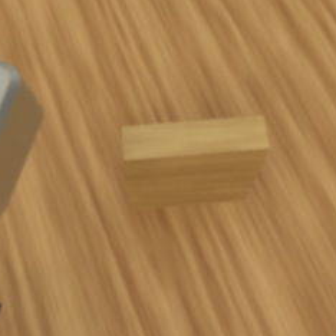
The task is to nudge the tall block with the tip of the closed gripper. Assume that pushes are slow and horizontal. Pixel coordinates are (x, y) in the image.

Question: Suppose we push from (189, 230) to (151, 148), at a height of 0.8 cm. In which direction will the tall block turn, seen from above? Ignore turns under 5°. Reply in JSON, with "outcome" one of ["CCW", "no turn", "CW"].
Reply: {"outcome": "CW"}
